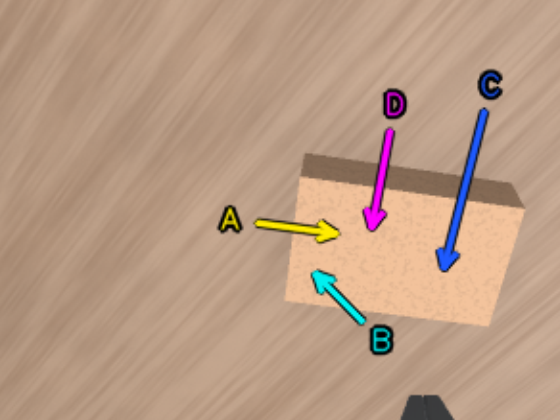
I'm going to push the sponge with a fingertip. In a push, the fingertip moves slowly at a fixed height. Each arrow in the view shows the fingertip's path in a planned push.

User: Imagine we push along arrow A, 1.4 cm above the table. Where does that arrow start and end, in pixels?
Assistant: From (258, 223) to (335, 233)

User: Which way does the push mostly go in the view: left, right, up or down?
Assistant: right

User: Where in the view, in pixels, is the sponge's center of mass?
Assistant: (398, 241)

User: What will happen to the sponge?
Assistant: It slides along with almost no turn.
